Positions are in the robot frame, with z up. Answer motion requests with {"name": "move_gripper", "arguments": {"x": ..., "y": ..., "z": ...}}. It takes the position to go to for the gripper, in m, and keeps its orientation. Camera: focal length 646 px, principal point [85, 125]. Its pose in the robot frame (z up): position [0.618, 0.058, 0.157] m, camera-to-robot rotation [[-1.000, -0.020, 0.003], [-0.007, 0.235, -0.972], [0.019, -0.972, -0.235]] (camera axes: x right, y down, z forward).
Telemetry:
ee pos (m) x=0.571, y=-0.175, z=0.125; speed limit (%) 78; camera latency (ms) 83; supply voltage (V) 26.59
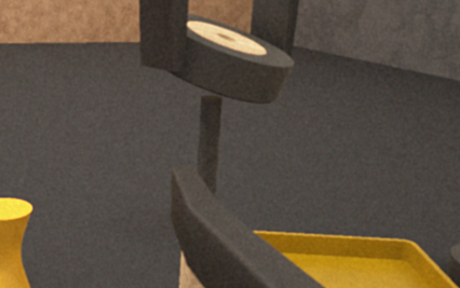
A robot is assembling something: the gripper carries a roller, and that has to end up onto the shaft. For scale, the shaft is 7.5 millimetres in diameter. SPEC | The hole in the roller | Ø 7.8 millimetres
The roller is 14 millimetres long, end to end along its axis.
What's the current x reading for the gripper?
0.571
